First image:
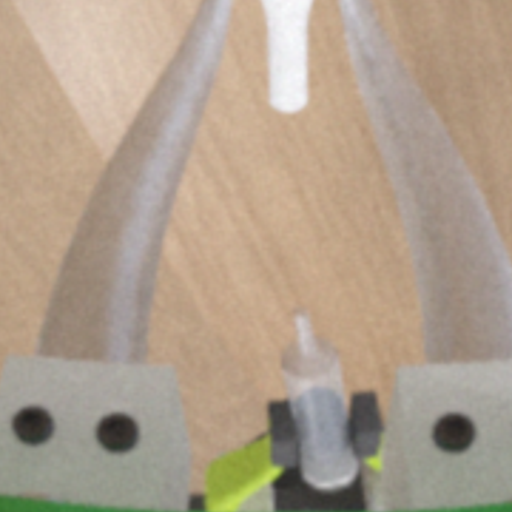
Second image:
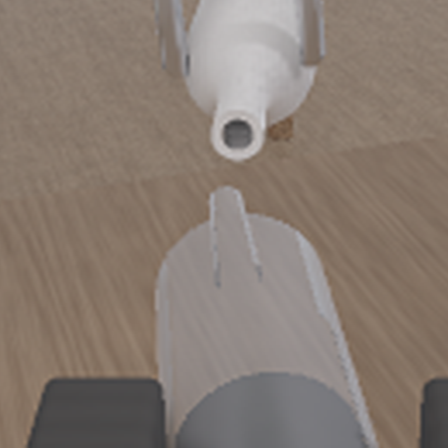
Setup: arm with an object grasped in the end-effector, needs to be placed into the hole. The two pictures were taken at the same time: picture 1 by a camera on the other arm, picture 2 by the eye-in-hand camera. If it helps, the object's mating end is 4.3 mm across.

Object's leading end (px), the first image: (300, 311)
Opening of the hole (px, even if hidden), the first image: (288, 101)
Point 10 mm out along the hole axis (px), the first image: (288, 138)
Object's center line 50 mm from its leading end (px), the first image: (320, 415)
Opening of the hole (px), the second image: (237, 134)
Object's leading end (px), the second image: (225, 201)
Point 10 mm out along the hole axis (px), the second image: (234, 155)
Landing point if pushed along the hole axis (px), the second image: (246, 70)
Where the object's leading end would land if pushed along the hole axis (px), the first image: (299, 125)

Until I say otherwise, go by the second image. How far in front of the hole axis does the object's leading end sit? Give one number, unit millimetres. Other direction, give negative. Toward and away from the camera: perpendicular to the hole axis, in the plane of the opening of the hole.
+10.0

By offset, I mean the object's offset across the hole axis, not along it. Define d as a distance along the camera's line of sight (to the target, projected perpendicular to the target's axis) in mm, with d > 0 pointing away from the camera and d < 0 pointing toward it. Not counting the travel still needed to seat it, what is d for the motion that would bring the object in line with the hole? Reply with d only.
10.0

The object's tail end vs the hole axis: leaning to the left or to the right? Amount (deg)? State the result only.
Right, 8°

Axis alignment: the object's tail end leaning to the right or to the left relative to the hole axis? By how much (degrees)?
Right, 8°

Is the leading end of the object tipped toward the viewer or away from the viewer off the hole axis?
Toward

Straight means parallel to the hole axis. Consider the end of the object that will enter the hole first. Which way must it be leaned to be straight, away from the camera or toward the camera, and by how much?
Away from the camera, 3°
